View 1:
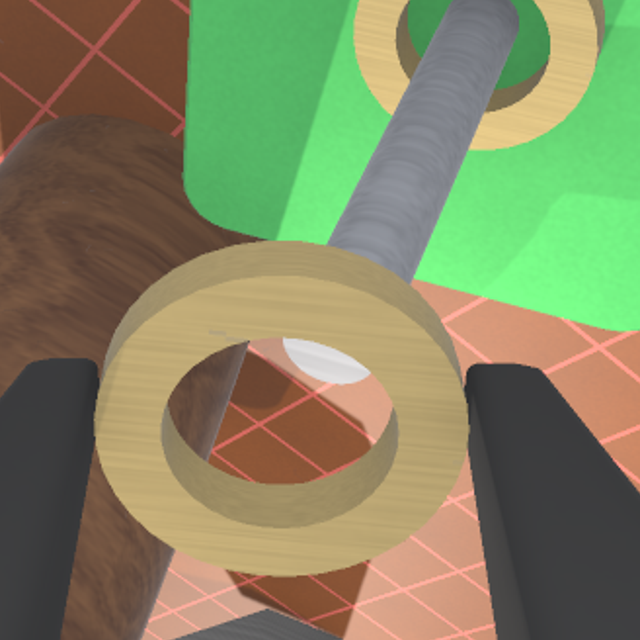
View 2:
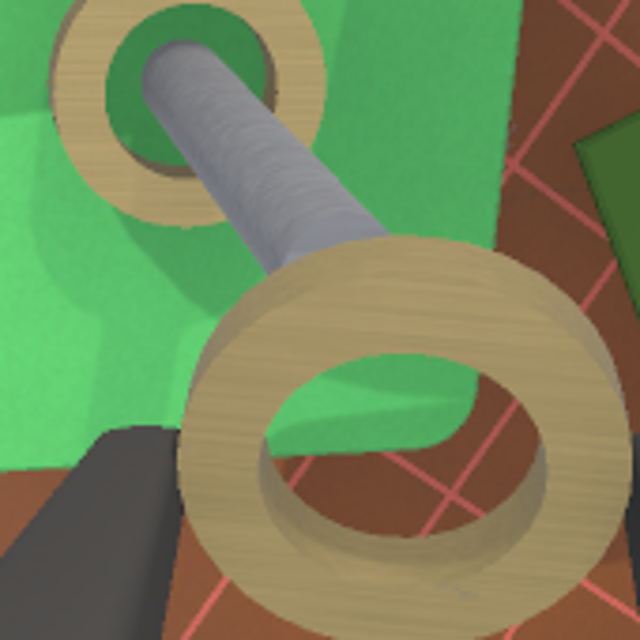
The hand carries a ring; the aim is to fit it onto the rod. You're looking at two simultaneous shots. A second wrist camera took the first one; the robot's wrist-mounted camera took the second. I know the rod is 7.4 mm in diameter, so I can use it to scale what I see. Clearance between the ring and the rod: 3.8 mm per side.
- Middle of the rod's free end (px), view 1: [329, 346]
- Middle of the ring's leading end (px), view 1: [279, 395]
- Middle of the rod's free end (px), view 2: [341, 273]
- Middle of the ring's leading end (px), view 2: [402, 428]
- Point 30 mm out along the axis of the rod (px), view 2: [529, 499]
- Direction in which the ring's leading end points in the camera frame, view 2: [0.10, -0.57, 0.82]
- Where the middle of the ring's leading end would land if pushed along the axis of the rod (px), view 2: [344, 351]
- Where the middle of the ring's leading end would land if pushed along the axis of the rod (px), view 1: [329, 292]
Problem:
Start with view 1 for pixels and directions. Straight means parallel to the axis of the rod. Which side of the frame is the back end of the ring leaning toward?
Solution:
Right
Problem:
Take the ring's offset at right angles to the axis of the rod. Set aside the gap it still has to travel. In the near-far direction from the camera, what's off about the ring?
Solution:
It's too near the camera.
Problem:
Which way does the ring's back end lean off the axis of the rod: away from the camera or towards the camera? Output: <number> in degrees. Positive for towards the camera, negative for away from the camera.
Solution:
14
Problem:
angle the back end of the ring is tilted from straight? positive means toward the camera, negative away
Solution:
+14°
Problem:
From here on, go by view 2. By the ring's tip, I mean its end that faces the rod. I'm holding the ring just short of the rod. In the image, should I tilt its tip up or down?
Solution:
Down
